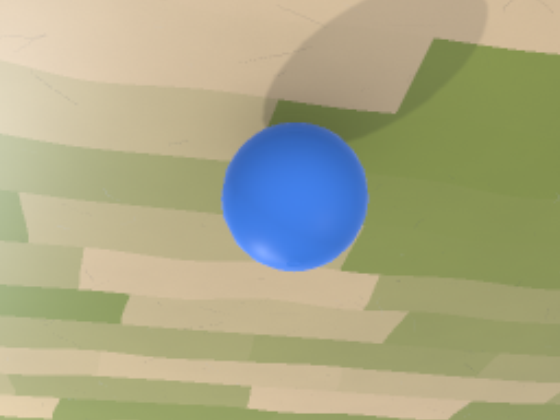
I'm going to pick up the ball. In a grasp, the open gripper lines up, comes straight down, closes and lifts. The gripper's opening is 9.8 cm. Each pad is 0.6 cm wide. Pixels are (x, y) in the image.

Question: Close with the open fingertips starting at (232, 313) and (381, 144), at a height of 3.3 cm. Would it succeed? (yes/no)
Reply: no
